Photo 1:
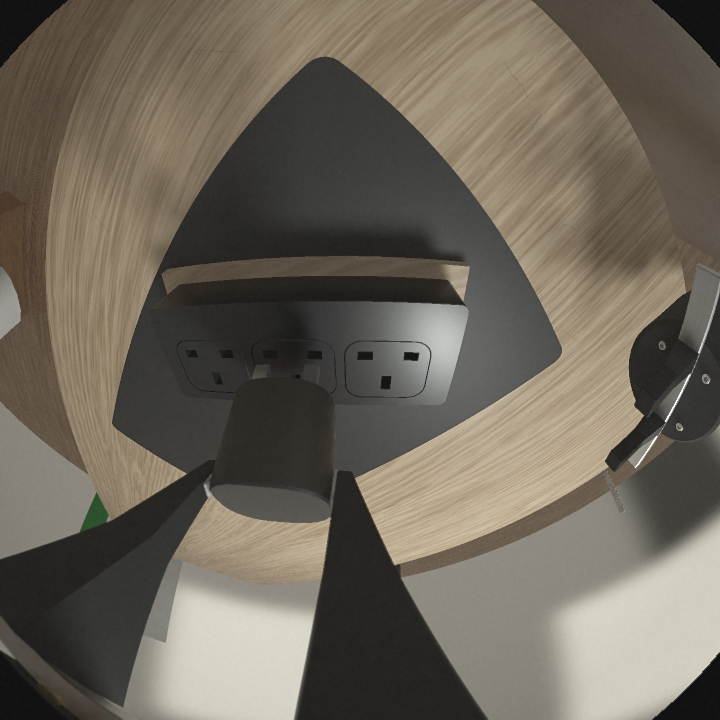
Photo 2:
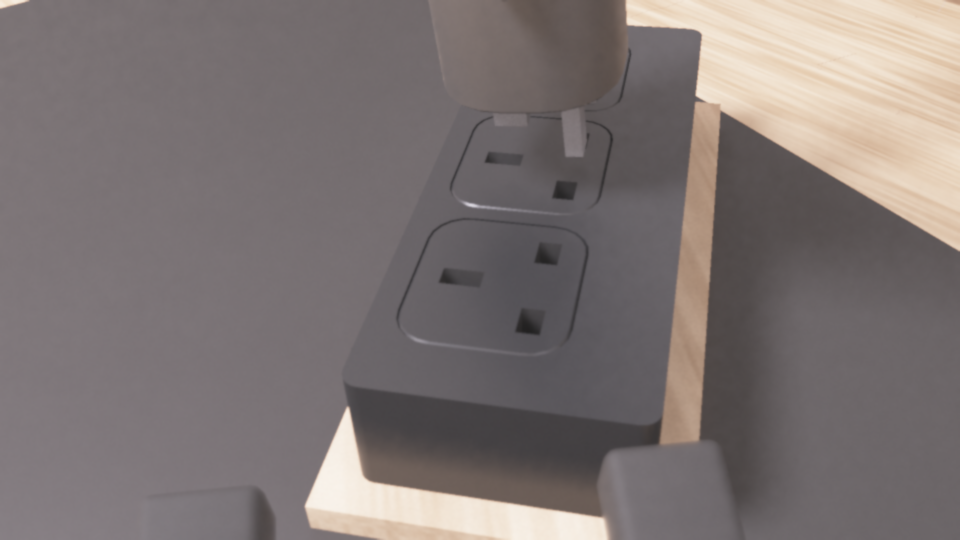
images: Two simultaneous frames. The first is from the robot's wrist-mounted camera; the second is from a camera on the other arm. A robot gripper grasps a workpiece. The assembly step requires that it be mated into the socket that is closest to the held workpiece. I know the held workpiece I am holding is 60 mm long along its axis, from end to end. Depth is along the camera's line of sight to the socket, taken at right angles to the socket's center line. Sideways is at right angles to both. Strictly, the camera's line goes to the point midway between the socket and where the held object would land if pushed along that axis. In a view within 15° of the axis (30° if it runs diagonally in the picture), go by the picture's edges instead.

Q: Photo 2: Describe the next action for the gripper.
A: Tilt the workpiece's rear end 5 deg to the right, pivoting on its tip. Move the workpiece 2 mm to the left and 1 mm further from the camera. Then push it straight in.
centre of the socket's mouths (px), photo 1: (294, 370)
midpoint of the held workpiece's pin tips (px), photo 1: (290, 381)
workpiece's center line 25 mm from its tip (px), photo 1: (283, 426)
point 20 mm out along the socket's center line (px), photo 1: (286, 398)
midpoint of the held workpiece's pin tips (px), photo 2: (543, 123)
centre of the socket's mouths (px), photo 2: (533, 161)
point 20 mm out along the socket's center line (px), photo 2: (532, 90)
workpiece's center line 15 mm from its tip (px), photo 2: (537, 68)
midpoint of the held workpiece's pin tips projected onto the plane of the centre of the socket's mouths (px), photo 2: (543, 164)
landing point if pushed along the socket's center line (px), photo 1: (295, 365)
